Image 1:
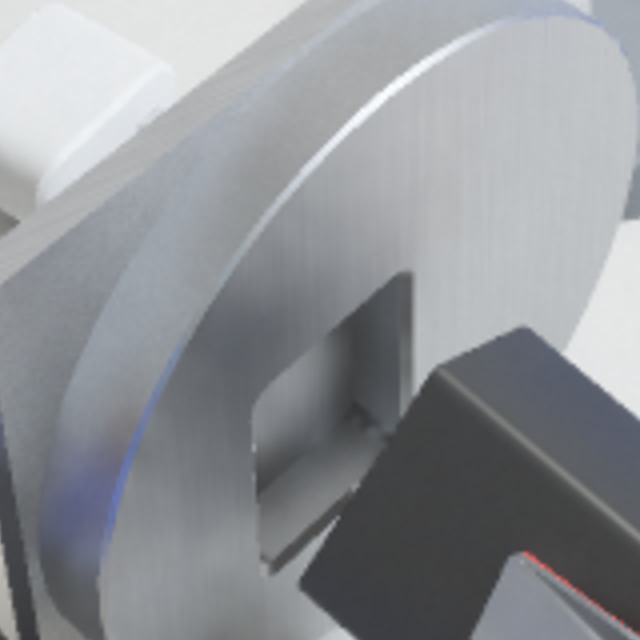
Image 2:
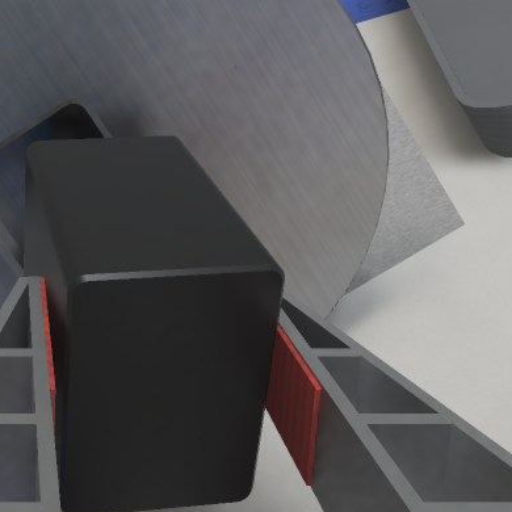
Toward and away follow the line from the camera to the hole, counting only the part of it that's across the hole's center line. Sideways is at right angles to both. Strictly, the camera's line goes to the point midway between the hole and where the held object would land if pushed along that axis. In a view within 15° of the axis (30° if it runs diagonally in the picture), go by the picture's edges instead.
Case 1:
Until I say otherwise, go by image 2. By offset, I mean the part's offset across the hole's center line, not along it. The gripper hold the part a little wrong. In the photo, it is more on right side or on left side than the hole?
Right side

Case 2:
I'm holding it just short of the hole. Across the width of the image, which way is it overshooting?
To the right.

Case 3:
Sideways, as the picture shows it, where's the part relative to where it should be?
Too far right

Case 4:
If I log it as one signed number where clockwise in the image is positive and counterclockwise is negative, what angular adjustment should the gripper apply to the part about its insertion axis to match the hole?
-34°

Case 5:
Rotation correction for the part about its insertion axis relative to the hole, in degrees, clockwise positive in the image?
-34

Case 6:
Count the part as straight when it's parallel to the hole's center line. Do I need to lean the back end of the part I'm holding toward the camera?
Yes.

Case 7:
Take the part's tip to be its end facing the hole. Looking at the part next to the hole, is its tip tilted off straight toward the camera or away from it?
Its tip is tilted off toward the camera.

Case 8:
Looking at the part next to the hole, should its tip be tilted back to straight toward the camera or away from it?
Its tip should be tilted back away from the camera.

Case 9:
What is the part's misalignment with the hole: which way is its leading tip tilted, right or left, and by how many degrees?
Left, 4 degrees

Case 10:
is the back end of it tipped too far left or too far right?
right

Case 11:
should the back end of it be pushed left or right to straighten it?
left
